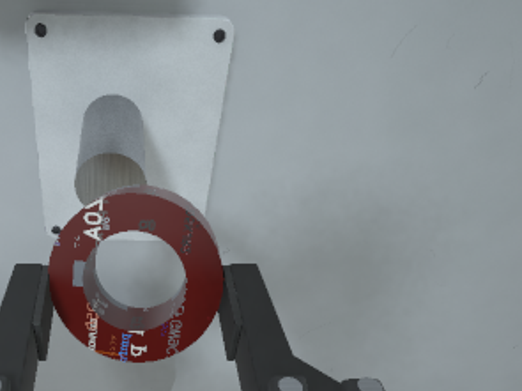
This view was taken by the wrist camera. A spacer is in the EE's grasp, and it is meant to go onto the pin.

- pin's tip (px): (110, 186)
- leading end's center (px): (140, 264)
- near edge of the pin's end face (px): (109, 152)
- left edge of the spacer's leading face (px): (64, 262)
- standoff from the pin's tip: 44.7 mm
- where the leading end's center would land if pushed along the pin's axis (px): (137, 180)
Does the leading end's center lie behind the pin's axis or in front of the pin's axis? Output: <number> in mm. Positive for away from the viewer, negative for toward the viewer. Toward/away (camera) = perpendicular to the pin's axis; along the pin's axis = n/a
-2.1
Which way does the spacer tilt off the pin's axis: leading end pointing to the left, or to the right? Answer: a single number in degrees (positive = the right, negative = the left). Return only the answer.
7
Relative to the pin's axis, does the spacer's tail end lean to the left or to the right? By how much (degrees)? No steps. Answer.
left, 7°
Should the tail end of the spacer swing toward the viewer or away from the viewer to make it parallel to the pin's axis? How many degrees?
away, 24°
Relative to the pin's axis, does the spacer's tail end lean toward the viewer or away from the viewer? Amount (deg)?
toward, 24°
